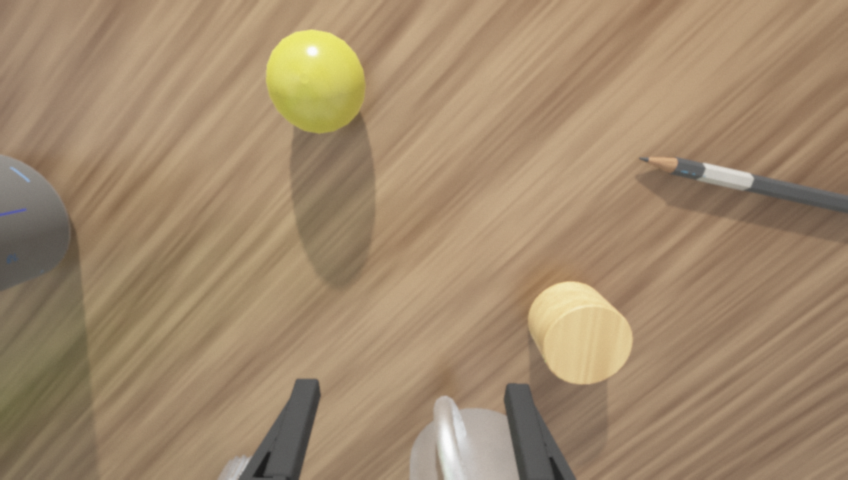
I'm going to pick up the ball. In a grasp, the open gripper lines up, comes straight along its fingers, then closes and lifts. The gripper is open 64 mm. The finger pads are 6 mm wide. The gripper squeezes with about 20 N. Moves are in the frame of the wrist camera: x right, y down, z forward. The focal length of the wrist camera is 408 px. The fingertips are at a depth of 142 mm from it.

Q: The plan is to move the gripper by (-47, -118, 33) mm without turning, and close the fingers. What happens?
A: It's held firmly, and lifts cleanly.
